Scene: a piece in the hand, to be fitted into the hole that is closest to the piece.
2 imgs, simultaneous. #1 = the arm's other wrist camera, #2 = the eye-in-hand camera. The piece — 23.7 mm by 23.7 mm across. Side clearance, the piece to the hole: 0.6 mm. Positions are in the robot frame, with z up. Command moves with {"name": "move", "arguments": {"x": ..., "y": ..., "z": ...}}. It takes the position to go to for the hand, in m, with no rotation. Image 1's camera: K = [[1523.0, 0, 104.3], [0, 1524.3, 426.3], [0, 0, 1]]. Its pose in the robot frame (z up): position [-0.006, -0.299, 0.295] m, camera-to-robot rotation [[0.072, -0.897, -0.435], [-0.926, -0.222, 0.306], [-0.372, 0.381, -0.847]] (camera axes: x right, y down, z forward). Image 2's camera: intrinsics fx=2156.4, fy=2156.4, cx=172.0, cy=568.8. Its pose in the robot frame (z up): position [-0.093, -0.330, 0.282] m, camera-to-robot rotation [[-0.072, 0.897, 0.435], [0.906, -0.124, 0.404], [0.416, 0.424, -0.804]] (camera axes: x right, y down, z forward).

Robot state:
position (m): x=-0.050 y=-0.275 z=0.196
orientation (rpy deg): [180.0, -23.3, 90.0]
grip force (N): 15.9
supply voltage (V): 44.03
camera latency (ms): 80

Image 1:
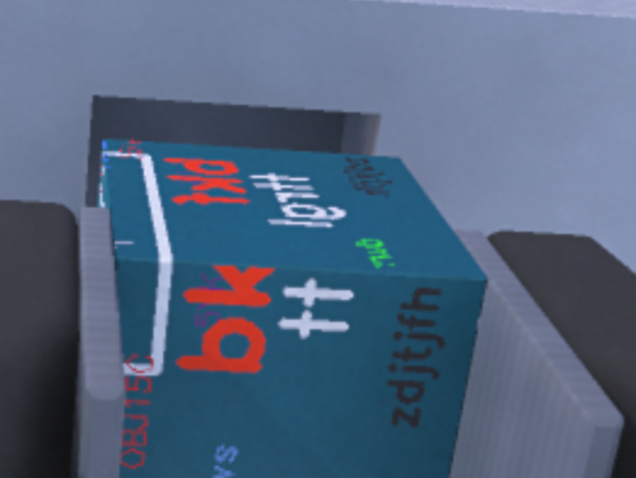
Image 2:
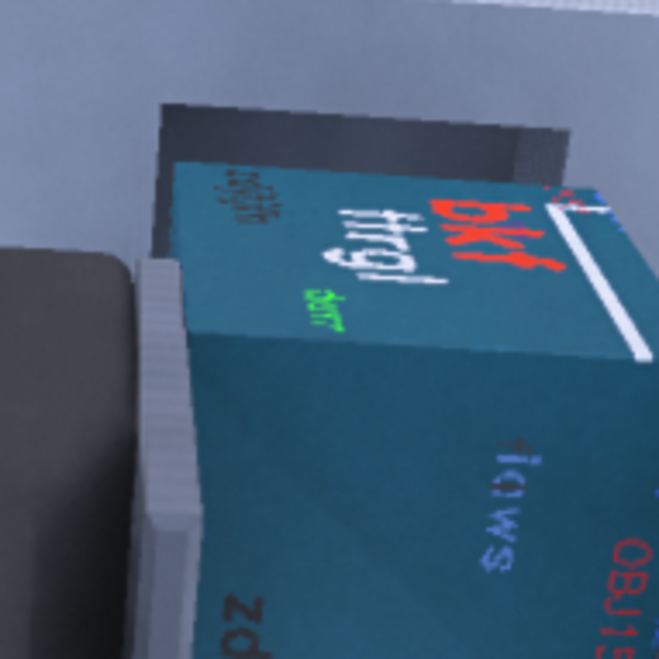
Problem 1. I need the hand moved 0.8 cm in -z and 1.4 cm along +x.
{"name": "move", "arguments": {"x": -0.036, "y": -0.275, "z": 0.188}}

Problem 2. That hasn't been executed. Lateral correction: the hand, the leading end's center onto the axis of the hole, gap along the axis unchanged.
{"name": "move", "arguments": {"x": -0.050, "y": -0.275, "z": 0.196}}
